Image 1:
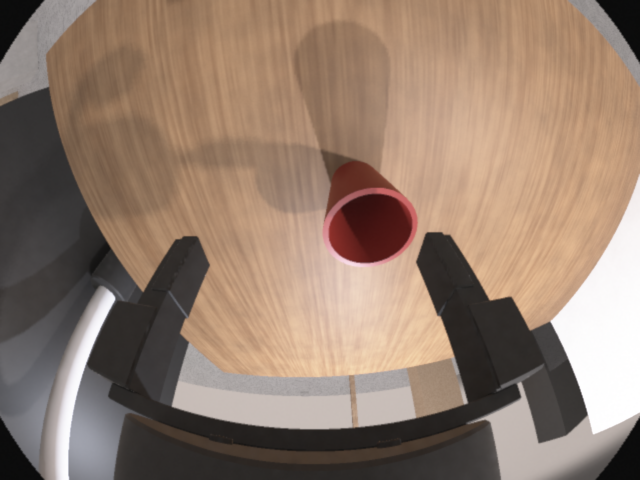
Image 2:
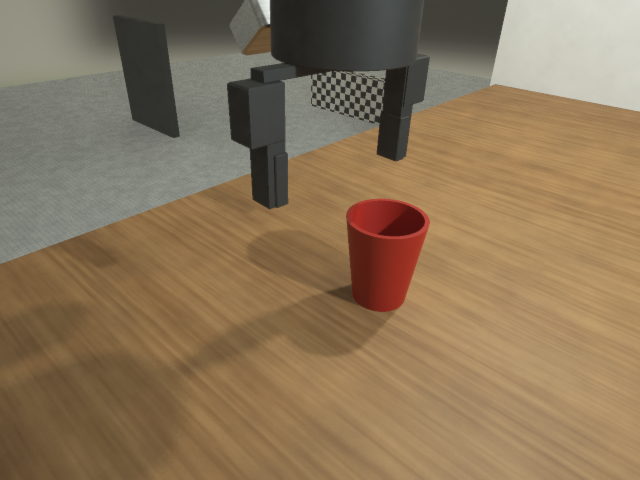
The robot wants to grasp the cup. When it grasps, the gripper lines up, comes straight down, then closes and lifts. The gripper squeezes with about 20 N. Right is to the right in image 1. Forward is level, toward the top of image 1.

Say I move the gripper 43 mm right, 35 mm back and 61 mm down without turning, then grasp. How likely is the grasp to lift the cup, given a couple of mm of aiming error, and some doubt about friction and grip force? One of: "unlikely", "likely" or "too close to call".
likely

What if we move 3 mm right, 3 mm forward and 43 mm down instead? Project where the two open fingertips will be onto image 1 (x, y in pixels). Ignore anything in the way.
(234, 201) and (401, 198)

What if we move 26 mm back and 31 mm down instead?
(234, 249) and (392, 246)

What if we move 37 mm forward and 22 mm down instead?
(203, 159) and (420, 154)

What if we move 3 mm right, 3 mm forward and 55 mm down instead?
(240, 191) and (395, 189)

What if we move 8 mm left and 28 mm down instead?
(210, 218) and (388, 214)

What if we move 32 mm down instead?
(225, 214) and (401, 211)

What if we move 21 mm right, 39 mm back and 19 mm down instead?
(265, 277) and (422, 273)
